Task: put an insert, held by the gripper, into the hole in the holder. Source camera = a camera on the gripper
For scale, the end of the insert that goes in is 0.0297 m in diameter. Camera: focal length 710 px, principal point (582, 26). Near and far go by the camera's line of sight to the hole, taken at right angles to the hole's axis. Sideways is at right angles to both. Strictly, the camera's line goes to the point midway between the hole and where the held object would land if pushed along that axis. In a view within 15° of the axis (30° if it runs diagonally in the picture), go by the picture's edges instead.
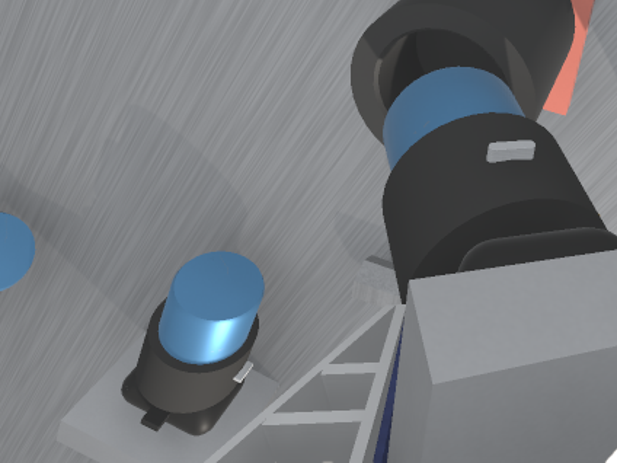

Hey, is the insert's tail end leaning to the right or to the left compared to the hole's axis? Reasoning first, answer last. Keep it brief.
Tip at (451, 121)
50 mm back along its center line: (517, 295)
If it were straight, that would be at (340, 282)
The difference has a component of 153.0 px to the right
At about 6.19 px/mm, that's 153.0 / 6.19 = 24.7 mm
Its tail end leans asin(24.7 / 50) = 30° that way, so its tip points to the left
Answer: Right
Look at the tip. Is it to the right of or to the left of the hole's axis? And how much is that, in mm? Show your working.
Tip at (451, 121), hole at (441, 94)
Gap along the axis ≈ 7.7 mm
Pushed straight in, it lands at (462, 104)
Its miss has a component of 23.4 px to the right
Scale that way ≈ 4.35 px/mm
Offset = 23.4 / 4.35 = 5.4 mm
Answer: 5.4 mm right
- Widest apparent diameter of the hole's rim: 138 px
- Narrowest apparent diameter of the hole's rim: 113 px
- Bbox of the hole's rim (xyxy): [376, 31, 507, 153]
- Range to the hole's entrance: 16.8 cm
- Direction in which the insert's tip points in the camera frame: [-0.37, -0.46, 0.81]
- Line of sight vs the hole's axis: 36°
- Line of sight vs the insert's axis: 37°
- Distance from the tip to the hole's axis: 5.5 mm
